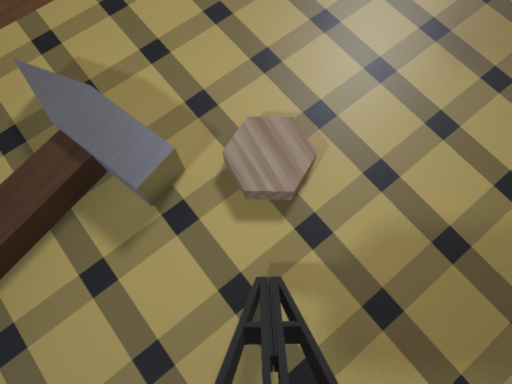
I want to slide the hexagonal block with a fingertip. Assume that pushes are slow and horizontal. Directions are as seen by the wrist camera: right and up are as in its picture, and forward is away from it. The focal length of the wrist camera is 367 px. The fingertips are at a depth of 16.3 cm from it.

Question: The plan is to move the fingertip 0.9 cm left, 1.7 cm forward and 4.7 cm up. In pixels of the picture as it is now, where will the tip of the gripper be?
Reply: (249, 179)

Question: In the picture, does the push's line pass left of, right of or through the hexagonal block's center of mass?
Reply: Left of it

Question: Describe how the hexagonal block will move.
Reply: It slides, and turns clockwise by about 10° (seen from above).

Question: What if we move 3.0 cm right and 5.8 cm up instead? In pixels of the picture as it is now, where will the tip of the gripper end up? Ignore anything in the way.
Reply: (337, 153)

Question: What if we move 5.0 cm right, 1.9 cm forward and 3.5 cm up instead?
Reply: (367, 203)

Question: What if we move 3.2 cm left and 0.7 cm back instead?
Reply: (192, 287)
